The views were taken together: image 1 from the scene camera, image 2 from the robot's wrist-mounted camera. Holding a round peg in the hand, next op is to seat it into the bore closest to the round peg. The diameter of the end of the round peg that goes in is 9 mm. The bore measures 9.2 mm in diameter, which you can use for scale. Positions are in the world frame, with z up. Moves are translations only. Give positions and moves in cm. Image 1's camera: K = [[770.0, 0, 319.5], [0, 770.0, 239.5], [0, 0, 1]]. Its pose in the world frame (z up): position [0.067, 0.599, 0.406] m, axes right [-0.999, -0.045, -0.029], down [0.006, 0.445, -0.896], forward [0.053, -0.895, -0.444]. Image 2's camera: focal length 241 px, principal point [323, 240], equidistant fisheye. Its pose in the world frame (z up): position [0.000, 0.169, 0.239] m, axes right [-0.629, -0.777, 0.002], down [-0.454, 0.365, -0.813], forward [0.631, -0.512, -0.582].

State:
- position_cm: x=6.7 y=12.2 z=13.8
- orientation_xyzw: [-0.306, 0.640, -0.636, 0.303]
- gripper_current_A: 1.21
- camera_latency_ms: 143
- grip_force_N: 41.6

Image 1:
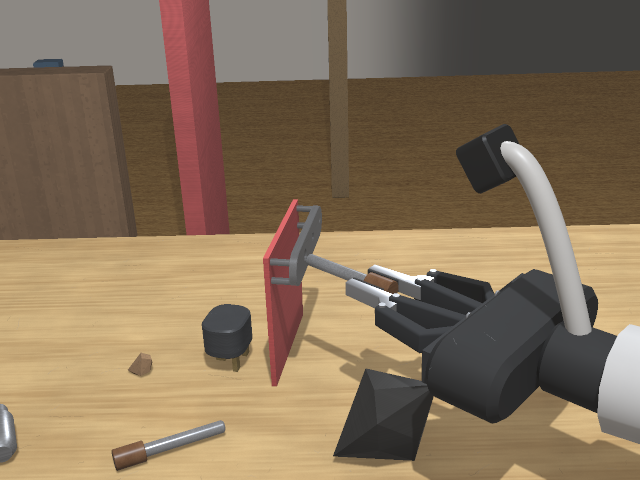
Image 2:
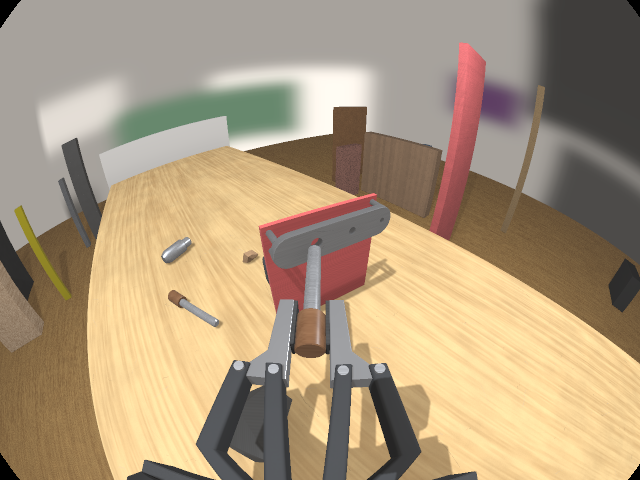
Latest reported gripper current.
1.21 A
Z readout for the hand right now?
13.8
